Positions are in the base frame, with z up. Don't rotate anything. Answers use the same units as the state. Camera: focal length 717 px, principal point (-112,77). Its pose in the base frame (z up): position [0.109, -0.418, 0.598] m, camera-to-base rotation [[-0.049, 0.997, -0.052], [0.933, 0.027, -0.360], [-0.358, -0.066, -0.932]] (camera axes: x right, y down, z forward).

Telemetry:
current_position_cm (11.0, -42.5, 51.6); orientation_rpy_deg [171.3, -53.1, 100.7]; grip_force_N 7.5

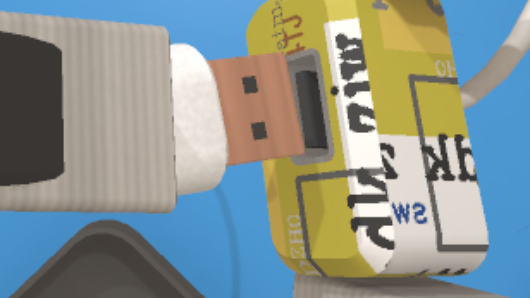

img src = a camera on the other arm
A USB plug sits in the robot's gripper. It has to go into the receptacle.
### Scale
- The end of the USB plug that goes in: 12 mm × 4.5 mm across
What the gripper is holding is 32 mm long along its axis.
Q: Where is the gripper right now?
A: (11.0, -42.5, 51.6)

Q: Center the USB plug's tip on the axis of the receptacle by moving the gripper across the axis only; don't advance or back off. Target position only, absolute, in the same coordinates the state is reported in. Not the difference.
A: (11.0, -42.6, 51.4)
